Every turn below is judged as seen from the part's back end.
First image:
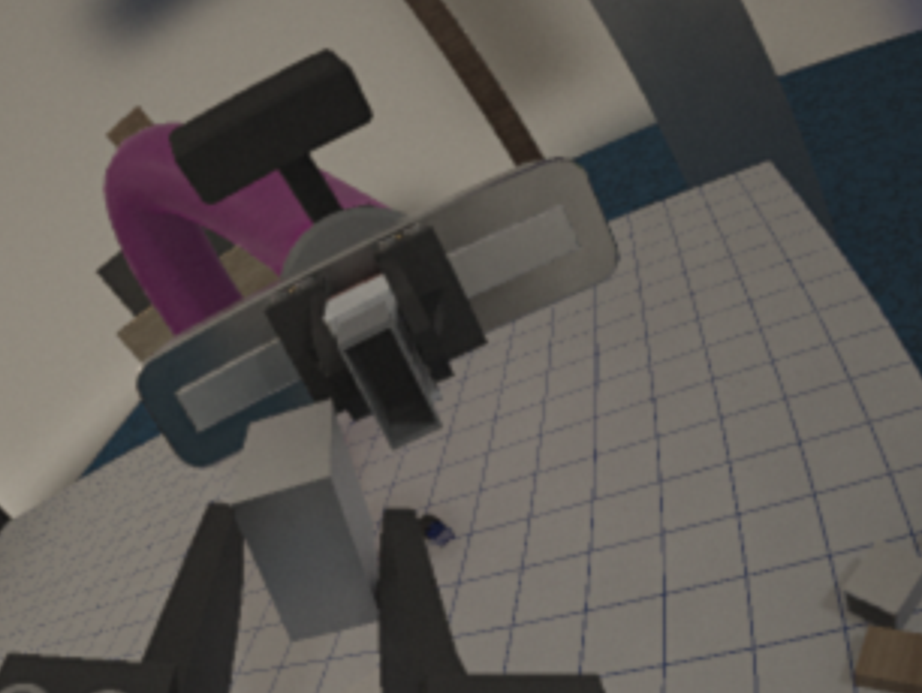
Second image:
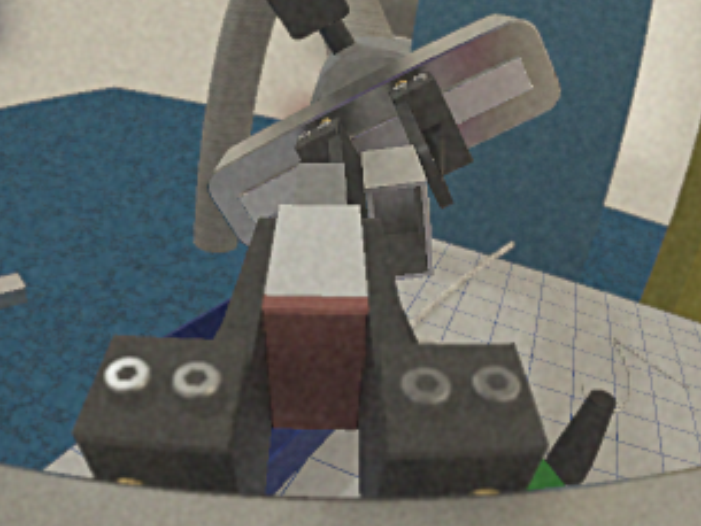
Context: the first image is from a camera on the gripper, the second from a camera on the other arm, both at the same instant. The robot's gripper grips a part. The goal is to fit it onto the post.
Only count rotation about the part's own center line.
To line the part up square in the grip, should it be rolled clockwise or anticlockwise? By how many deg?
clockwise, 19.6°
